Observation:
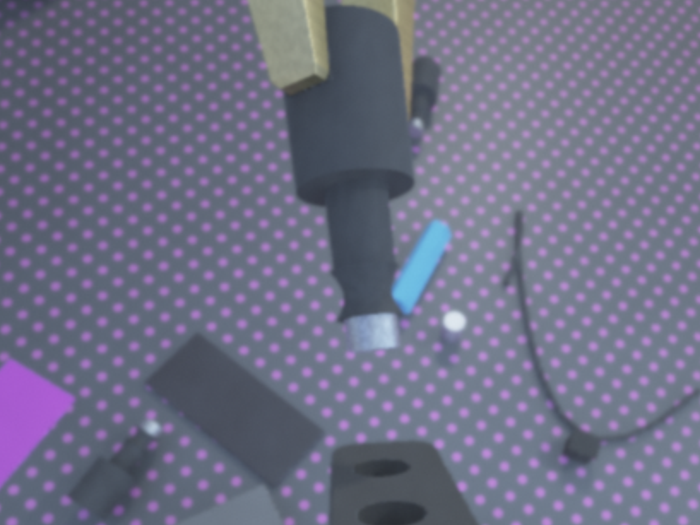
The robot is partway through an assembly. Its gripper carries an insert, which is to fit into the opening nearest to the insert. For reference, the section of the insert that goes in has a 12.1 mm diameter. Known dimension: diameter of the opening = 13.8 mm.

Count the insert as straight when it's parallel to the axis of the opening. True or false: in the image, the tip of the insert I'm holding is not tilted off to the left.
True
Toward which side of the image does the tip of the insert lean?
Right
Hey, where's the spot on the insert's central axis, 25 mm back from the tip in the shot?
(361, 237)
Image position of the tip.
(374, 350)
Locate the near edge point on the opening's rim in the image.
(381, 476)
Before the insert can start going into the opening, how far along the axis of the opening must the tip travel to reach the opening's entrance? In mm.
28.3 mm
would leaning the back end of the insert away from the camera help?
no
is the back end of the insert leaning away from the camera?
yes
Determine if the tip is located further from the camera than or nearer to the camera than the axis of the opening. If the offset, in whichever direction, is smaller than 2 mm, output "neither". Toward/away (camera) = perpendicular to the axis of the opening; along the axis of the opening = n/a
neither
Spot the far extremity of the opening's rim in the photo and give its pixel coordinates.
(381, 458)
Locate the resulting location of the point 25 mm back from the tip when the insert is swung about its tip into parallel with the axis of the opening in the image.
(369, 234)
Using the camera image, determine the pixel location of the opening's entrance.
(381, 467)
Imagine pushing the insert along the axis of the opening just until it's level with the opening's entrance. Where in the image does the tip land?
(379, 466)
